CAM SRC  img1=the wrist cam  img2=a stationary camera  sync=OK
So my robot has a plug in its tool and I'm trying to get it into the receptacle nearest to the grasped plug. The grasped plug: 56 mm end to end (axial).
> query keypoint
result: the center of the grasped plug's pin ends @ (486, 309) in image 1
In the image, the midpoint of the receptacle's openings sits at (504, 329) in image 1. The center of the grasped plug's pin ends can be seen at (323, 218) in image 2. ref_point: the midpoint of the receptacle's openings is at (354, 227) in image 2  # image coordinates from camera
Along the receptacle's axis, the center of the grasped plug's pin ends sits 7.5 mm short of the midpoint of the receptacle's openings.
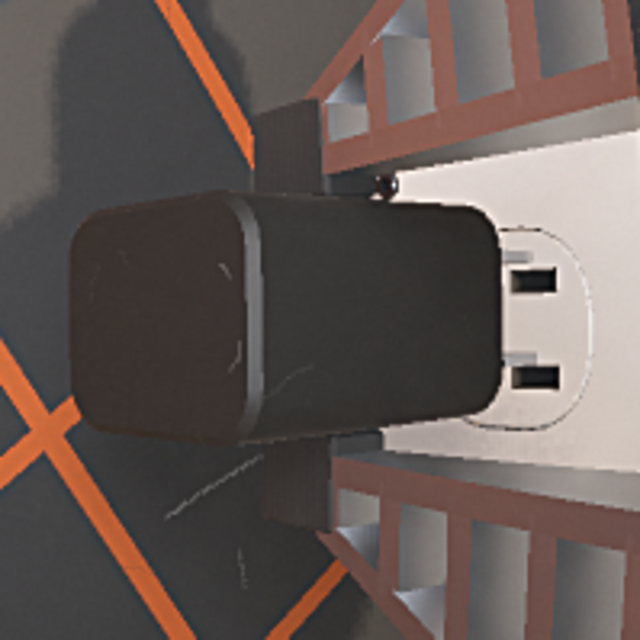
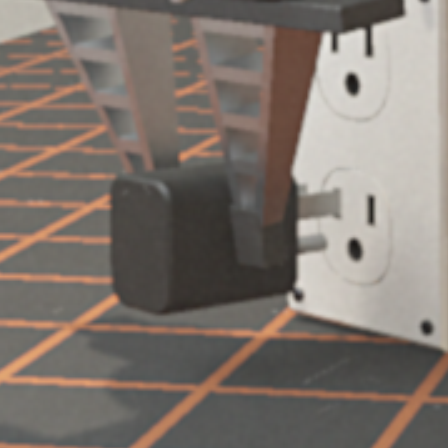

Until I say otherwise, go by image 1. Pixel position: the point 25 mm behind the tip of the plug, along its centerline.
(358, 314)
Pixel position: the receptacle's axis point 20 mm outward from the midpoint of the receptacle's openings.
(409, 337)
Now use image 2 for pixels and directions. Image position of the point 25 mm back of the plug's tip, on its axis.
(243, 230)
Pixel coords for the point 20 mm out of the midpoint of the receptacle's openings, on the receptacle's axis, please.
(293, 238)
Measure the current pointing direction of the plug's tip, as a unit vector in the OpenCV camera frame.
[0.69, -0.13, 0.71]
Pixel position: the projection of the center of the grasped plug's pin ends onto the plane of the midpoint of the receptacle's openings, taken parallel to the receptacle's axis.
(346, 214)
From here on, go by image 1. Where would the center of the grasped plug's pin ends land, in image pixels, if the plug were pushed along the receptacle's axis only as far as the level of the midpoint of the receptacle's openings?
(519, 307)
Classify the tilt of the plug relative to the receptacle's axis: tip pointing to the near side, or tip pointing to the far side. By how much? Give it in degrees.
1.9 degrees to the far side
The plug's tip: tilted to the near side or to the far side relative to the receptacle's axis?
Far side
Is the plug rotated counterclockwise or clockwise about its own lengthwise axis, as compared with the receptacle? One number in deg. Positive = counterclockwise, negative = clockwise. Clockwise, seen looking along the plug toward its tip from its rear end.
+0.4
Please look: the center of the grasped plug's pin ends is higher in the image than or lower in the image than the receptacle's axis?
Higher
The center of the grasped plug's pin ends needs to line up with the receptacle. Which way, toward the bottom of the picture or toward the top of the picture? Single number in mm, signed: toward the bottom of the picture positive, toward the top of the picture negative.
+2.9
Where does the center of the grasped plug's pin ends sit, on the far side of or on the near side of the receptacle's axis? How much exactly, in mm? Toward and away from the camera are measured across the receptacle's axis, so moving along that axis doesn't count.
2.9 mm to the near side
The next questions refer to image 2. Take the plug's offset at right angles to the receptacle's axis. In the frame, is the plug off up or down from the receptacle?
up
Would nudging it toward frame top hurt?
Yes
